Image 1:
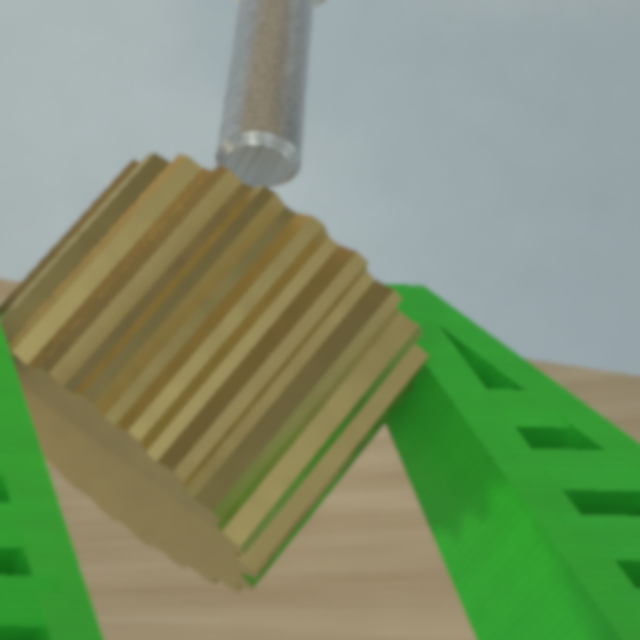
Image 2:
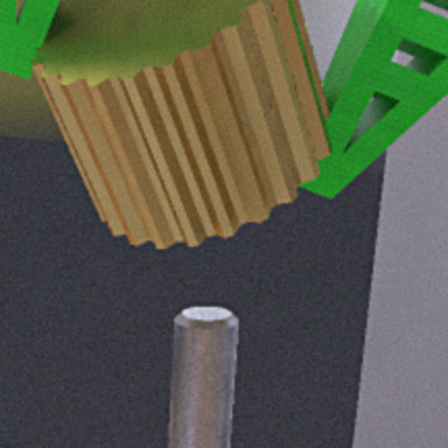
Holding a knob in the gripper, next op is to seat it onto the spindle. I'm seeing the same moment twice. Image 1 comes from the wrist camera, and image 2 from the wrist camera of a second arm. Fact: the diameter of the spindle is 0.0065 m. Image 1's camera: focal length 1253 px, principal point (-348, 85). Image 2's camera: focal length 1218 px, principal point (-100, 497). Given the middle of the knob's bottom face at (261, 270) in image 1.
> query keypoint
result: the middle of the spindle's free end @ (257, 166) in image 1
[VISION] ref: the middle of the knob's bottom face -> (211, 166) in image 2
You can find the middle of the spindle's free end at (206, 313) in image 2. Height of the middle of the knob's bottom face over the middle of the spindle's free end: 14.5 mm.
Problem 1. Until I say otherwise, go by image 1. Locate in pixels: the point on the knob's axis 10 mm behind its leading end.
(178, 367)

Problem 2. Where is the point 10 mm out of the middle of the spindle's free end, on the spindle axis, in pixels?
(247, 253)

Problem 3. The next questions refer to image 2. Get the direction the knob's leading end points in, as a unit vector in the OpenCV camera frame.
[0.45, 0.61, 0.65]

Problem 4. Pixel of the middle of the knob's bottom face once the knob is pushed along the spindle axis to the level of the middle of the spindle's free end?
(203, 304)

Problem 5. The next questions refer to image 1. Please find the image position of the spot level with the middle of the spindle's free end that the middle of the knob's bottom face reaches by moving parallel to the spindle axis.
(275, 140)

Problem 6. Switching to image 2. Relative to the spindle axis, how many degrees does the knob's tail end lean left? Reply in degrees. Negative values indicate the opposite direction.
+18.8

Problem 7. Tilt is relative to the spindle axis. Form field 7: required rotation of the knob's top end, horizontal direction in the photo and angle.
Right, 18.8°

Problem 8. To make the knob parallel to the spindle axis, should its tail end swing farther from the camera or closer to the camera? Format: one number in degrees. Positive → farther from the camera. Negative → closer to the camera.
+26.5

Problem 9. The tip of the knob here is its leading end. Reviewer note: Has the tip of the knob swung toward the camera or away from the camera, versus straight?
The tip has swung 26.5° away from the camera.

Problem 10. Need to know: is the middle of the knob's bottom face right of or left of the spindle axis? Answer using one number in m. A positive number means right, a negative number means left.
0.000

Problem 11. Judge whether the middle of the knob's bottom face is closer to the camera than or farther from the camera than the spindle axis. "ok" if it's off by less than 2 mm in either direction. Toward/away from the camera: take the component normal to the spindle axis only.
Farther

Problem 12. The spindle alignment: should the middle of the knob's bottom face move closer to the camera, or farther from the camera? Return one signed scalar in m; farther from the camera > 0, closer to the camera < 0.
-0.003

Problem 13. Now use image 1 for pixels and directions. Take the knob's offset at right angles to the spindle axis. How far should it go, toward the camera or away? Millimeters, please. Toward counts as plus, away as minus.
-3 mm

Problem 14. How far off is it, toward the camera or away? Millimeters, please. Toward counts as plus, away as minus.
+3 mm
